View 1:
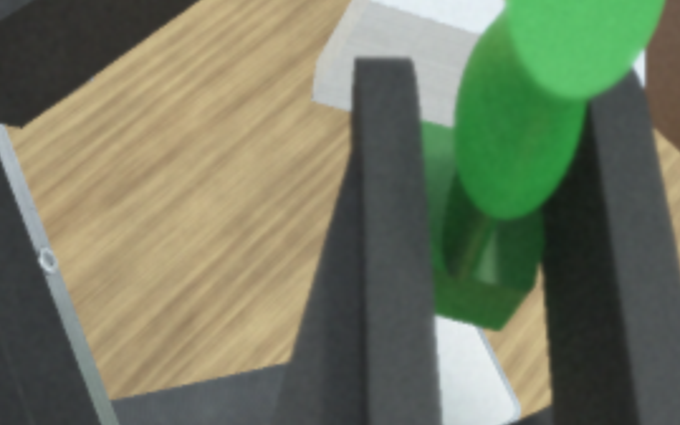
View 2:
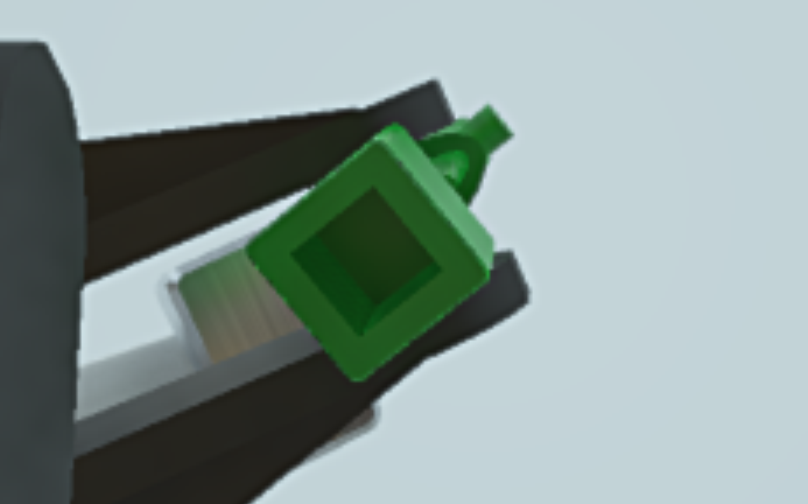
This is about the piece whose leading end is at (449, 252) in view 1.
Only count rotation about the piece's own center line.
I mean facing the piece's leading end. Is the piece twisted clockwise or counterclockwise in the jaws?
Counterclockwise
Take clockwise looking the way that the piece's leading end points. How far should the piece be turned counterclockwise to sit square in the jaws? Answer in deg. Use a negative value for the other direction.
16
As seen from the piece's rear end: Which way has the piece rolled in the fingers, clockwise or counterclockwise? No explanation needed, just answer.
Clockwise
